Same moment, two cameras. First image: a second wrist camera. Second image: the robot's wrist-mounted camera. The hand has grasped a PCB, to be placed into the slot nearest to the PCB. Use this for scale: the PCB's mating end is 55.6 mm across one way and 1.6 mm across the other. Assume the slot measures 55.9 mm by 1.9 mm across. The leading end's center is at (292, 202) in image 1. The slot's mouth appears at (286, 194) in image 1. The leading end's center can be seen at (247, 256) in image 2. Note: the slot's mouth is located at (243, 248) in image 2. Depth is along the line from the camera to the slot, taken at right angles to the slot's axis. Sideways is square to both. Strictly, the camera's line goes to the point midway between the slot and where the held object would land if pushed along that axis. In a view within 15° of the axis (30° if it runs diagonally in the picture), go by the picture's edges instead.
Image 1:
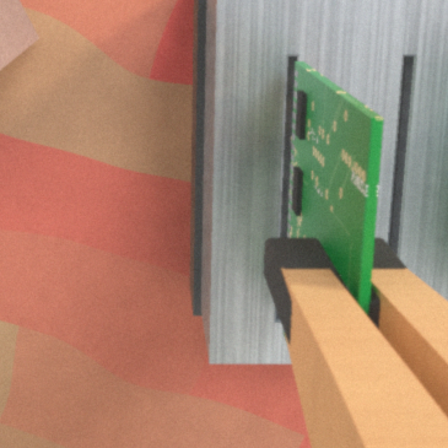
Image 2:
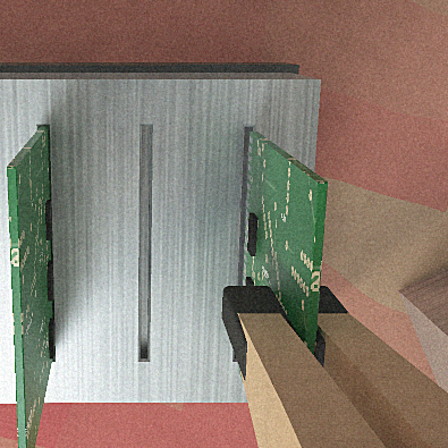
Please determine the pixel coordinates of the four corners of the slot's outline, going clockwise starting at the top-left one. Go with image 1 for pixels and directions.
(288, 59), (298, 59), (285, 318), (276, 318)
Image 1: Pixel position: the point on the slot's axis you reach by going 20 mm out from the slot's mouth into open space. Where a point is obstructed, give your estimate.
(302, 222)
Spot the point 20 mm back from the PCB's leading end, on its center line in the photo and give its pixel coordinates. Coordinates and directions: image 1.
(309, 233)
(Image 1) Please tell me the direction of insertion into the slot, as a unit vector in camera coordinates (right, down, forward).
[0.00, -0.29, 0.96]
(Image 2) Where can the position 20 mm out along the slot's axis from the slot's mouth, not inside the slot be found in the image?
(258, 272)
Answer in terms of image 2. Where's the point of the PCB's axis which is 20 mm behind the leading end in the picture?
(262, 283)
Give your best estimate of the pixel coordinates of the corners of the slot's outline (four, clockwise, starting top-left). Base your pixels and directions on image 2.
(244, 128), (253, 128), (242, 357), (234, 357)
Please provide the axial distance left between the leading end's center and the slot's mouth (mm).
6.7 mm
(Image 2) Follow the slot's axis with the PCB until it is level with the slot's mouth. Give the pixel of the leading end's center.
(243, 248)
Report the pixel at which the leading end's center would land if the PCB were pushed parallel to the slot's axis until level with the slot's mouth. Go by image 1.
(287, 194)
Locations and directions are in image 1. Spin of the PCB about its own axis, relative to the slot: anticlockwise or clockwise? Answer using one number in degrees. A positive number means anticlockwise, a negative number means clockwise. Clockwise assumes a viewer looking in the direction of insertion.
0
